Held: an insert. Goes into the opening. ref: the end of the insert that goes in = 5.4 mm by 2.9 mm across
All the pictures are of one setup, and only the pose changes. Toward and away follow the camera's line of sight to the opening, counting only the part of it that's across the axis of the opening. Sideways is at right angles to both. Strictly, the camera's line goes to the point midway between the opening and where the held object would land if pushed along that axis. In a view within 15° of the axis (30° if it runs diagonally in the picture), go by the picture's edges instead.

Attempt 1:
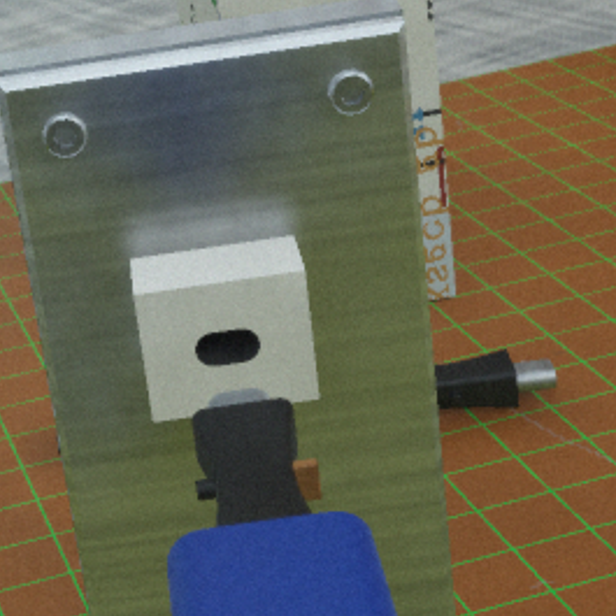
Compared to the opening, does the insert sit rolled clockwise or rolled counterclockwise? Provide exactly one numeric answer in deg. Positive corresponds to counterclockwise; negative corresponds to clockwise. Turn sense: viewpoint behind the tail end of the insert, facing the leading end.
0
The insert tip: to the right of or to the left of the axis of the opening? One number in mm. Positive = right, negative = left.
0
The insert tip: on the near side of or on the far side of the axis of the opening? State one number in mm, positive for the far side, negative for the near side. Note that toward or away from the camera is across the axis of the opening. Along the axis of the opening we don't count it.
0
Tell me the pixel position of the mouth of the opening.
[227, 347]
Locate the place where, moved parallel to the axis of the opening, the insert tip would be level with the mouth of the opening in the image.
[227, 345]
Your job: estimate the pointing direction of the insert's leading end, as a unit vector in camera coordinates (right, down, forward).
[0.00, -0.39, 0.92]

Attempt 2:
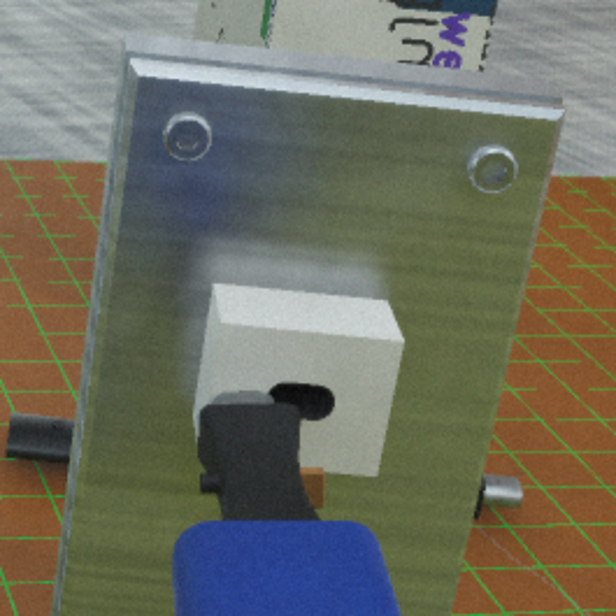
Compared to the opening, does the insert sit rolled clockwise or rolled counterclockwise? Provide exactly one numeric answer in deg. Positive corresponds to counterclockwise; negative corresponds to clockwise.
7
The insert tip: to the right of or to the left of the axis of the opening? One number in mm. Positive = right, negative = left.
-5
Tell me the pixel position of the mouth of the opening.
[300, 401]
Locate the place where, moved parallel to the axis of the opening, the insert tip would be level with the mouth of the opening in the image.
[242, 404]
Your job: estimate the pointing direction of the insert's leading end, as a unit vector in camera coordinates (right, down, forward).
[0.00, -0.39, 0.92]

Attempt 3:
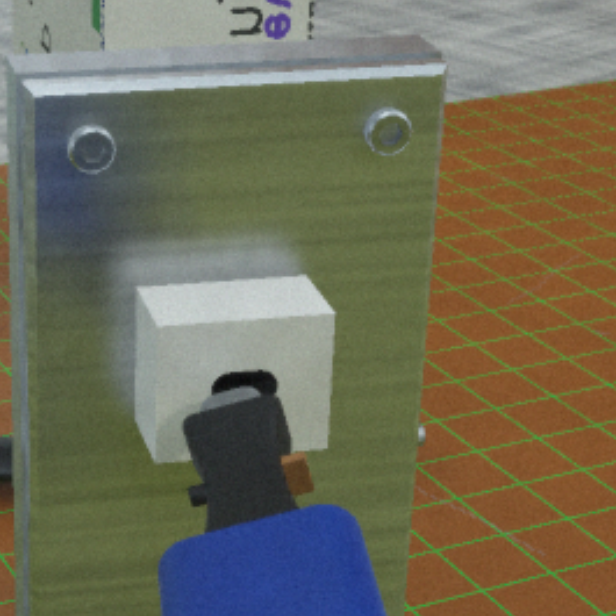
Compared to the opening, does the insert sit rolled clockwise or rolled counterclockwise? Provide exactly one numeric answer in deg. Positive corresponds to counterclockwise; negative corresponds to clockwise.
17
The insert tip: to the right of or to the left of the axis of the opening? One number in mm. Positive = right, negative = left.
-2
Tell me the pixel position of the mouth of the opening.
[244, 389]
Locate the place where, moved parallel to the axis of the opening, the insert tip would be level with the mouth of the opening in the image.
[226, 395]
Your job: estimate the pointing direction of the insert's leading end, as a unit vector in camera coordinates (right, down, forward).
[0.00, -0.39, 0.92]

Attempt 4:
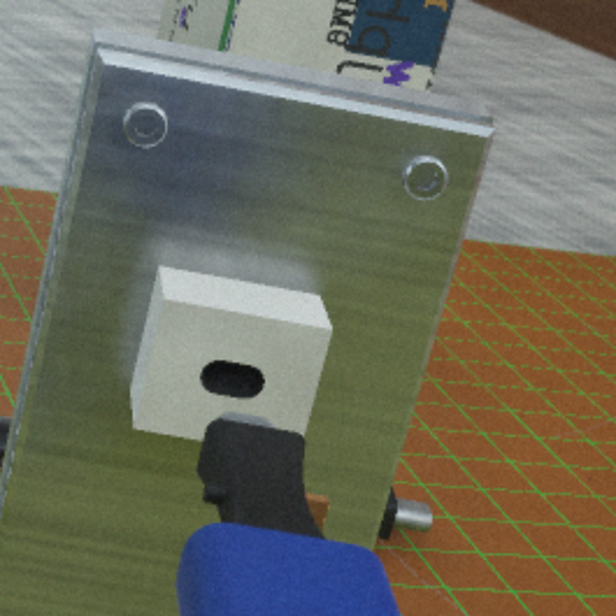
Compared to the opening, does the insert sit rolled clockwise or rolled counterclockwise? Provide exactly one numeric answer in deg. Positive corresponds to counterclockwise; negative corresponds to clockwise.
0
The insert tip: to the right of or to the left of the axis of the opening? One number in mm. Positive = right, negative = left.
0
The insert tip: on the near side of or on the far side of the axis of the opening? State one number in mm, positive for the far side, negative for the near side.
0
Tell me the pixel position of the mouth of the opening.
[232, 379]
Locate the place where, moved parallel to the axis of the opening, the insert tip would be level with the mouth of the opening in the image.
[232, 380]
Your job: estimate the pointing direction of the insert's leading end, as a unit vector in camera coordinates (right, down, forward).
[-0.01, -0.35, 0.94]

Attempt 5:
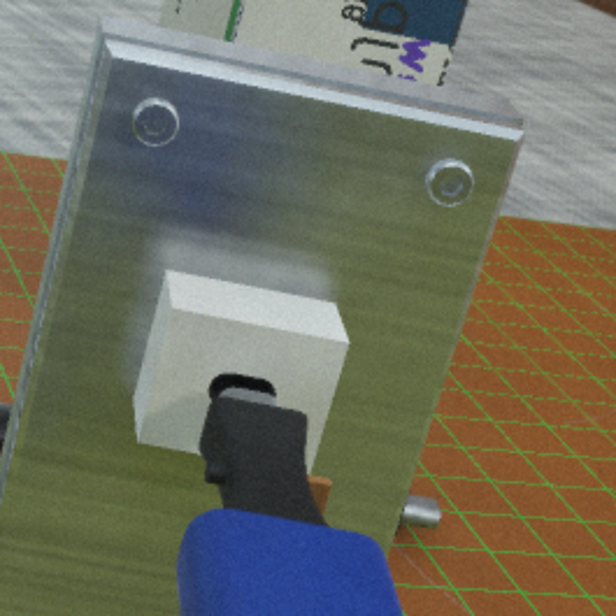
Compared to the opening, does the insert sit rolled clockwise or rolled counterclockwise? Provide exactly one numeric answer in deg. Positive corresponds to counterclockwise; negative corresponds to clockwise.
0
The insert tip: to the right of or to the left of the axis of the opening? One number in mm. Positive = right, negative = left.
0
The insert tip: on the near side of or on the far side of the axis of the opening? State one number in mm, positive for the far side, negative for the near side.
0
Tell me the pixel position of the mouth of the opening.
[242, 393]
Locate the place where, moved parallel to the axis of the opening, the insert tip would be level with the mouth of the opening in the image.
[244, 393]
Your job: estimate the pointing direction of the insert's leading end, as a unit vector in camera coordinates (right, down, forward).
[0.00, -0.39, 0.92]

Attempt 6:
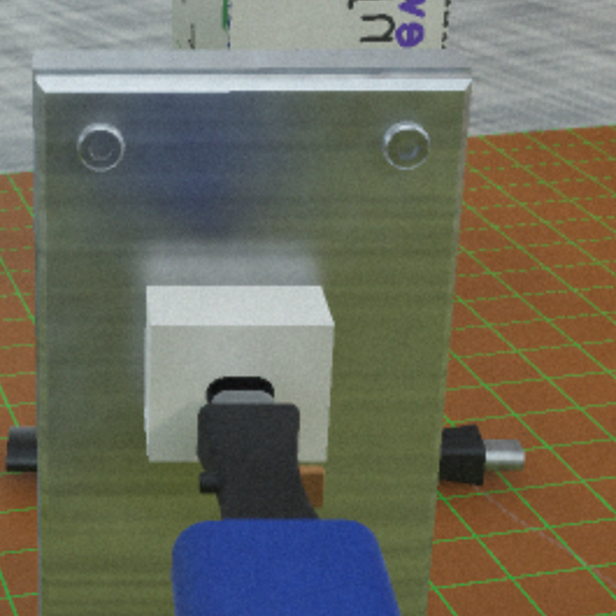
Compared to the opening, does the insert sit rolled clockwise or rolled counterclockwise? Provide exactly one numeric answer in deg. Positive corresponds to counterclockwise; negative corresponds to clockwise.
0
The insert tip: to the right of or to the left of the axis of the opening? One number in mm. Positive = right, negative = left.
0
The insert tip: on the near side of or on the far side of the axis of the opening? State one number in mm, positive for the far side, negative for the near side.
0
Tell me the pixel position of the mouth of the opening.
[240, 394]
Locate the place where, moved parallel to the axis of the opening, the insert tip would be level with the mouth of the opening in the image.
[240, 394]
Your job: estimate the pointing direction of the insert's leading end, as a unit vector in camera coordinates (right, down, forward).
[0.00, -0.39, 0.92]

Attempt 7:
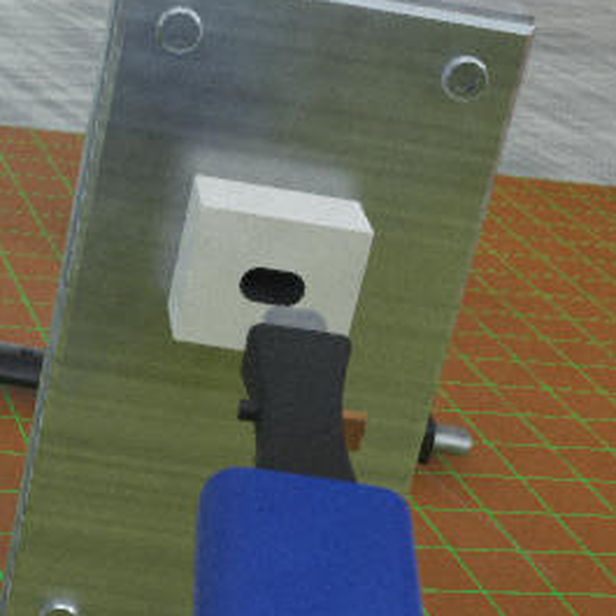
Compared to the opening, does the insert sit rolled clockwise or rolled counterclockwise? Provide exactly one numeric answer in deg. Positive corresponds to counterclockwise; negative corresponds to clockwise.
3
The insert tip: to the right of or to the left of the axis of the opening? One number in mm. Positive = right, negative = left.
1
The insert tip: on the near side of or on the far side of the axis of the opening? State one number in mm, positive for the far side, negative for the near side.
-1
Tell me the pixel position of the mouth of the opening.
[272, 287]
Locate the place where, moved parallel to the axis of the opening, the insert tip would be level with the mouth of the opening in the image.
[277, 269]
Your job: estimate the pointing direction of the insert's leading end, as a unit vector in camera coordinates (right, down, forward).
[0.08, -0.52, 0.85]

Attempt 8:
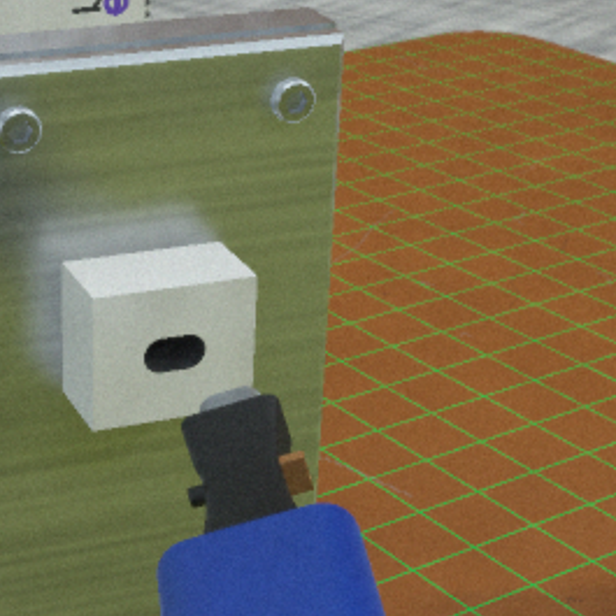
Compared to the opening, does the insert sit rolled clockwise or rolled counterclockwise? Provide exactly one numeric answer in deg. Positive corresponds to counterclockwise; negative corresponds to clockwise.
18
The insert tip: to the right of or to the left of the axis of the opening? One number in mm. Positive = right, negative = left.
1
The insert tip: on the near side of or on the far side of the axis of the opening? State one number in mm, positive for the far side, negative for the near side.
1
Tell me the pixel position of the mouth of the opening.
[174, 353]
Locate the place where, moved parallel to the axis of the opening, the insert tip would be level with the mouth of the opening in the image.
[186, 357]
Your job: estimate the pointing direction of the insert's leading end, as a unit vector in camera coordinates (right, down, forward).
[0.00, -0.39, 0.92]
